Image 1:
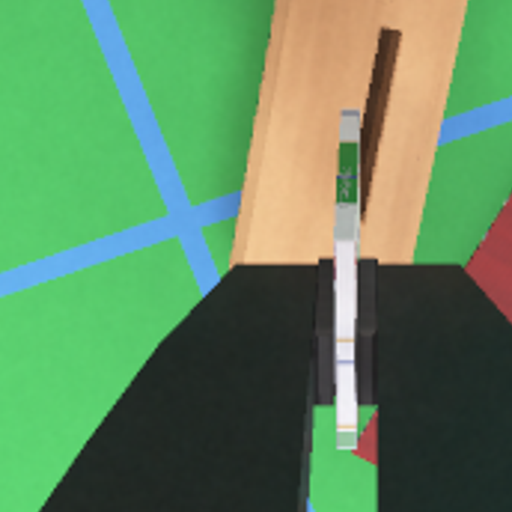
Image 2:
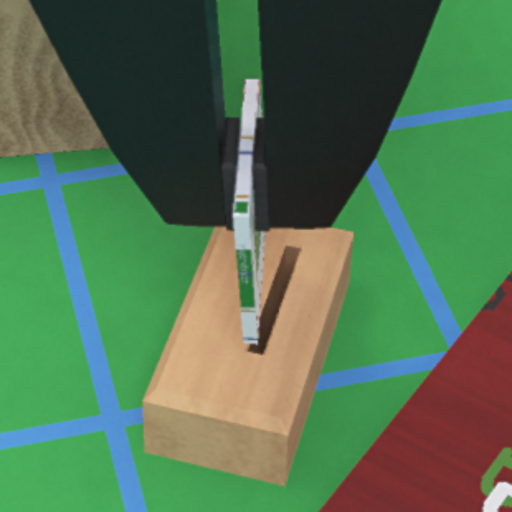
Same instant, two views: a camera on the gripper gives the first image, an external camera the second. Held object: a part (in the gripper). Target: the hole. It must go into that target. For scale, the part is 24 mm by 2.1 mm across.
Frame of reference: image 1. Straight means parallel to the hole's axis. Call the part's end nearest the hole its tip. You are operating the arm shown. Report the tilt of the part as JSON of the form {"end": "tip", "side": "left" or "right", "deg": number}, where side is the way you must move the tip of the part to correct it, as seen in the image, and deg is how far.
{"end": "tip", "side": "left", "deg": 3}
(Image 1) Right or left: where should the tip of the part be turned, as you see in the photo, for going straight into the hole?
left
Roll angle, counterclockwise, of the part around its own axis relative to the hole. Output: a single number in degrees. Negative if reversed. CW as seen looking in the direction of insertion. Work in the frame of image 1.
11
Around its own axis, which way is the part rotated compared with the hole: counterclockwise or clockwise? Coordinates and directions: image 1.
counterclockwise
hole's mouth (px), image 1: (372, 126)
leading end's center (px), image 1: (351, 202)
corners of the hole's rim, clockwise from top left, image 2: (286, 243), (301, 247), (263, 353), (247, 350)
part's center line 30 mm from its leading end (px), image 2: (247, 153)
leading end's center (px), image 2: (255, 277)
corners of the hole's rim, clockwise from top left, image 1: (381, 27), (402, 31), (363, 221), (343, 218)
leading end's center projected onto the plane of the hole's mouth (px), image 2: (253, 325)
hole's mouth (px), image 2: (275, 297)
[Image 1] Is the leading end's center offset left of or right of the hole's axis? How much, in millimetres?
left, 3.0 mm
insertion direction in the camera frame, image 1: [-0.05, -0.30, 0.95]
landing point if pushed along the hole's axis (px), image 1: (348, 177)
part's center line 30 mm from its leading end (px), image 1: (346, 338)
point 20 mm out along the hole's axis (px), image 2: (279, 205)
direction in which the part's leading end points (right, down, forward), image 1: [0.00, -0.46, 0.89]
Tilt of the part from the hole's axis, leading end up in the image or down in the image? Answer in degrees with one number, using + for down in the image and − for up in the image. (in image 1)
-10
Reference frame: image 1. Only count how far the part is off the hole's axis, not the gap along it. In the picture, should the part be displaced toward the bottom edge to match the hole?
No
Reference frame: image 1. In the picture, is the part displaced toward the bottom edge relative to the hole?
Yes
